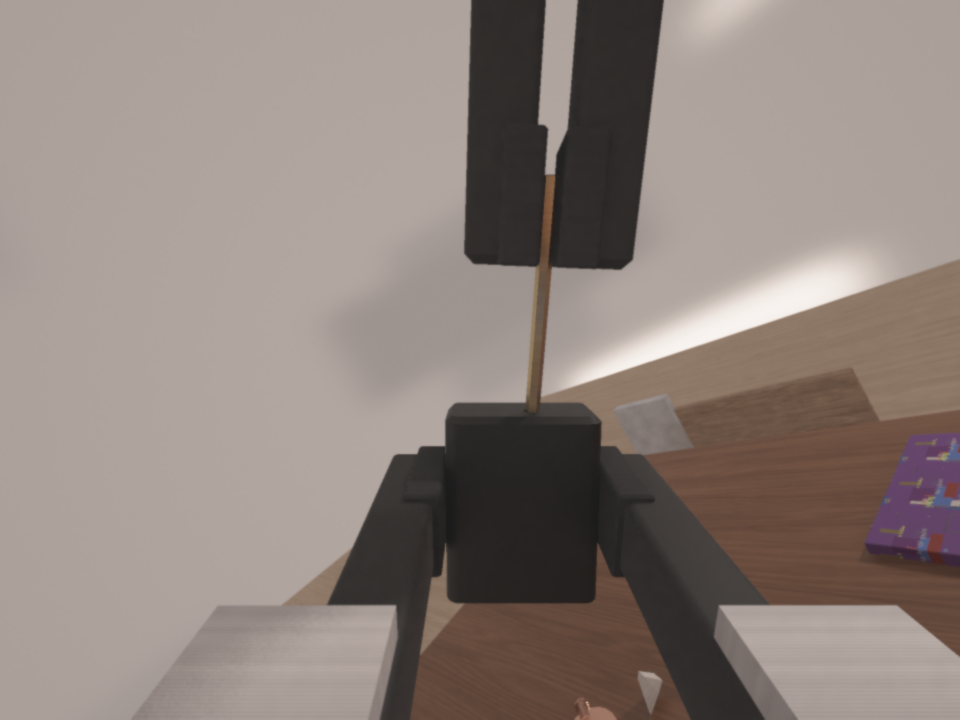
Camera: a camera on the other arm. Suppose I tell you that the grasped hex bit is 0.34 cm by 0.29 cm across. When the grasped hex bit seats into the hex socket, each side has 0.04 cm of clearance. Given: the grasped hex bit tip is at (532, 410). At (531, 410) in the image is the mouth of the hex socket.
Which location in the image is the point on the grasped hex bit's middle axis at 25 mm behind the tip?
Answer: (540, 304)
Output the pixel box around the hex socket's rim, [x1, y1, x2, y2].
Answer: [522, 408, 539, 412]
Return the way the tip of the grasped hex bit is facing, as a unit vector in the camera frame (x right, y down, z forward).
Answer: [-0.03, 0.95, 0.31]
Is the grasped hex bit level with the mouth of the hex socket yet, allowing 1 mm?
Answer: Yes
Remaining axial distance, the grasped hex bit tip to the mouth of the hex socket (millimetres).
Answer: 0.4 mm
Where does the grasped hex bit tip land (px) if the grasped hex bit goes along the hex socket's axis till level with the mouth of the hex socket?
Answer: (532, 412)
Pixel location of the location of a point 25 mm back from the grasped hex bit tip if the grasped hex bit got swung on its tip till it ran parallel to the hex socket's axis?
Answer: (534, 302)
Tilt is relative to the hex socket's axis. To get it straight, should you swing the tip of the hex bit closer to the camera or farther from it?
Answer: closer
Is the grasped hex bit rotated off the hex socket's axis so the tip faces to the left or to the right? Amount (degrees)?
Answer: 3° left
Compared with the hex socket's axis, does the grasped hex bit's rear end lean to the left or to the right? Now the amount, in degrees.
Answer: 3° right
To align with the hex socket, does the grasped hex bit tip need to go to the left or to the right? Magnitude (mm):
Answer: 0.3 mm left
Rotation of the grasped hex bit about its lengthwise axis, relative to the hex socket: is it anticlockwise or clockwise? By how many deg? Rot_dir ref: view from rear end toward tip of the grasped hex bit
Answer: Unclear from this view: probably between 23° clockwise and 10° anticlockwise. I'd look again from closer, or from another side.
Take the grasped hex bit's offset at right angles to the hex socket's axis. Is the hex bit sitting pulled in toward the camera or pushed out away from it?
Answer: Pulled in toward the camera, 2.2 mm.
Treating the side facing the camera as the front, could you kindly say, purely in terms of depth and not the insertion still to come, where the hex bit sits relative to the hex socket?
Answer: In front of it
